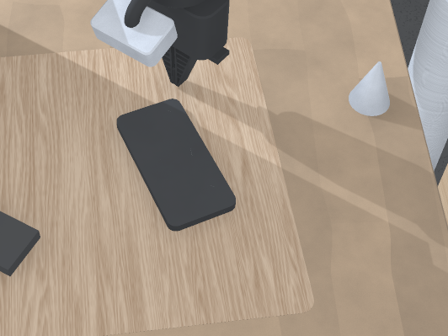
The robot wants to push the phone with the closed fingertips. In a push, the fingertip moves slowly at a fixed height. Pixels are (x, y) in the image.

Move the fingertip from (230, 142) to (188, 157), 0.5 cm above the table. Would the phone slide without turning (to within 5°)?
Yes
